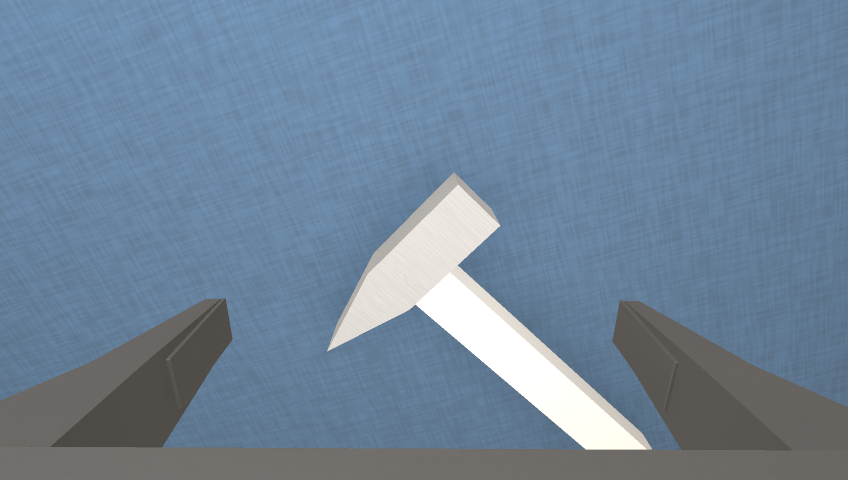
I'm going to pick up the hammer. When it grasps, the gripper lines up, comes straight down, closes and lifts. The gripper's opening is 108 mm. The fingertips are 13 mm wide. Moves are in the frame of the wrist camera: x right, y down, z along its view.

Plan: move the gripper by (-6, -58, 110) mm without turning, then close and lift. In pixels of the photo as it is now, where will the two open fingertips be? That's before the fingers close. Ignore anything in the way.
(311, 172) and (514, 173)

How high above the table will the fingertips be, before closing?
13 mm

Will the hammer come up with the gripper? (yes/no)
no
